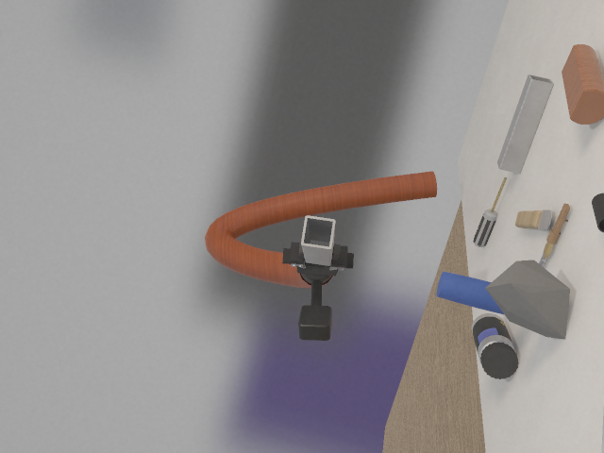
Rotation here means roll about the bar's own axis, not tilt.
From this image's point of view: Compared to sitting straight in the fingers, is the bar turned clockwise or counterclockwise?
Clockwise
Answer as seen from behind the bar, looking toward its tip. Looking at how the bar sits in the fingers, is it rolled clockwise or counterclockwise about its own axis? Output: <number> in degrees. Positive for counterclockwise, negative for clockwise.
5
